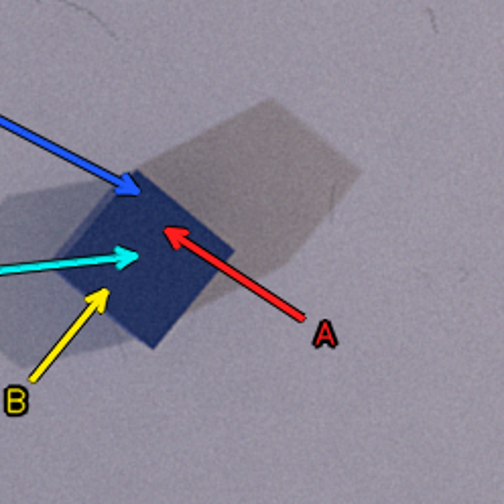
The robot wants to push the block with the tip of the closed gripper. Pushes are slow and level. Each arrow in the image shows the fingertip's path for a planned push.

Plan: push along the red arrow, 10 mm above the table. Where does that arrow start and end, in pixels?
From (301, 318) to (167, 230)

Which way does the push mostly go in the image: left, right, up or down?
left

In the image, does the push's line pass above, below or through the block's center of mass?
Above it

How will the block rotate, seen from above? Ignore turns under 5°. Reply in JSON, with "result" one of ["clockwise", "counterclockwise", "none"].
{"result": "counterclockwise"}
